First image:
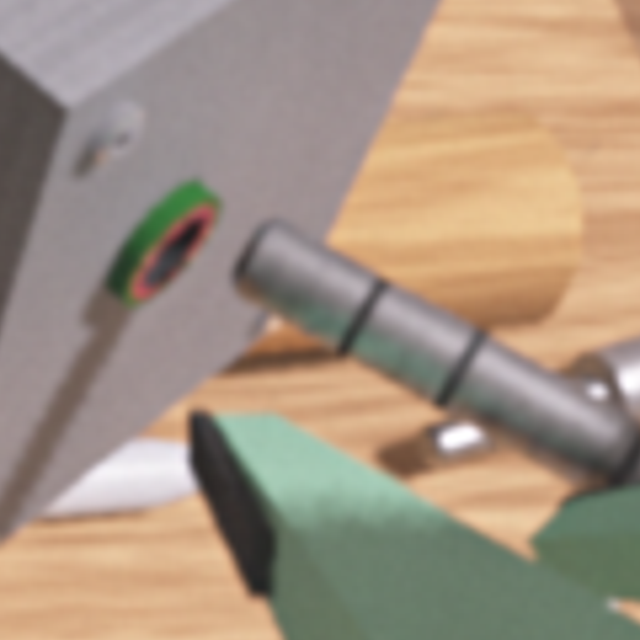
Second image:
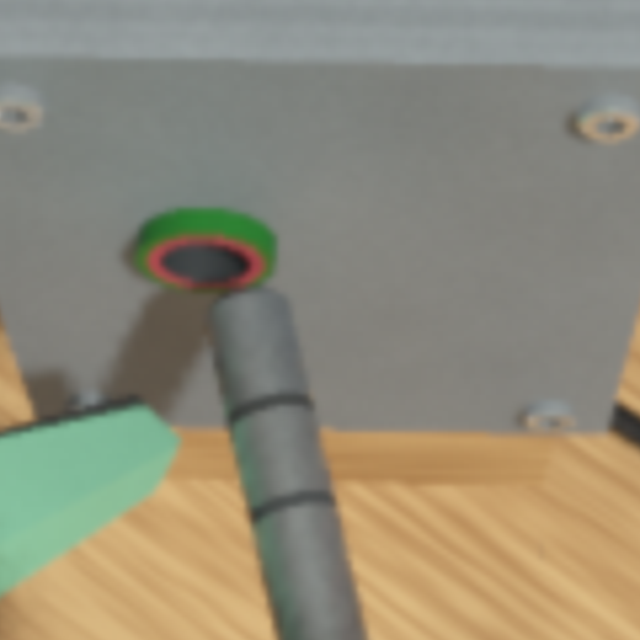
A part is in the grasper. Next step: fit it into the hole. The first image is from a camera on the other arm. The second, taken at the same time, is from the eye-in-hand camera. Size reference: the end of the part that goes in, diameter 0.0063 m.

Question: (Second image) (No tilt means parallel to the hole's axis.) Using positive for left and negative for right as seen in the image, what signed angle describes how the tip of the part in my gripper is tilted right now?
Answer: 14°
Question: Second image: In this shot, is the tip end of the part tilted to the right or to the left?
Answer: It's tilted to the left.
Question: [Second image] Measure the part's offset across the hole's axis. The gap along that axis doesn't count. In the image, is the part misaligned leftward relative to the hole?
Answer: No
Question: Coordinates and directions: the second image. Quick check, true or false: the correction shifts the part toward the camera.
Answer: False
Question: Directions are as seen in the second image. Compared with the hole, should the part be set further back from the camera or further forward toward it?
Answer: Further back
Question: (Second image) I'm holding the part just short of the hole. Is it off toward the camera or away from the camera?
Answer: It's off toward the camera.
